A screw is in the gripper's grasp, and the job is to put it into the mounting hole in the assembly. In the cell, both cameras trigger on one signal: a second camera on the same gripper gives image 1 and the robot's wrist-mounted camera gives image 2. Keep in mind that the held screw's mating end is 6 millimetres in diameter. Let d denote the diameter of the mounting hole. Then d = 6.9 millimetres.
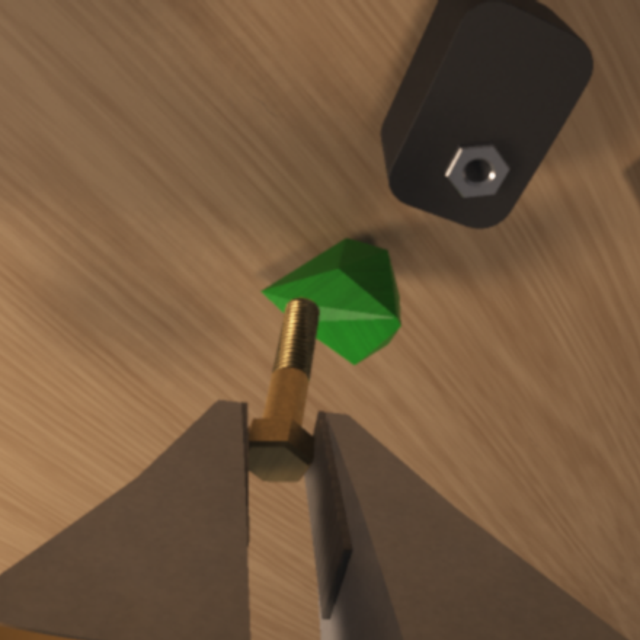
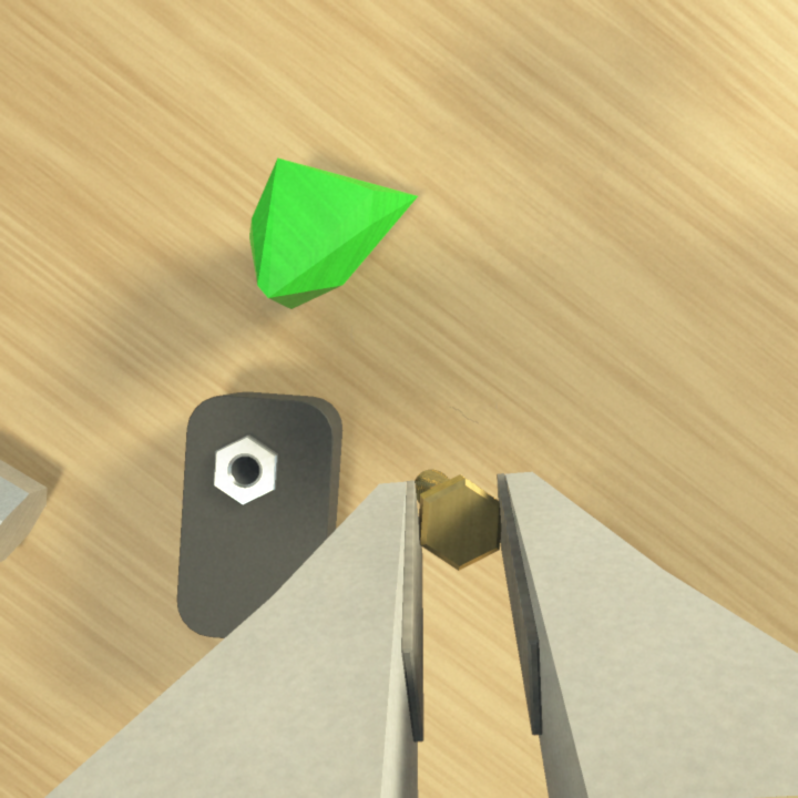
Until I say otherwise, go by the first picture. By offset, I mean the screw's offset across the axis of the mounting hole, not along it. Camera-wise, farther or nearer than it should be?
Nearer
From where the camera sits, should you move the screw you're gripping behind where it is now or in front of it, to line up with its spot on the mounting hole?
Behind
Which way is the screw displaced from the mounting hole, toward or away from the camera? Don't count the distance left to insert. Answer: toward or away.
toward
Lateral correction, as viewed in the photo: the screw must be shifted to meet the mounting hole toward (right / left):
Right
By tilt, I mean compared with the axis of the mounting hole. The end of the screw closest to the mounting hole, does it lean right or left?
It leans right.
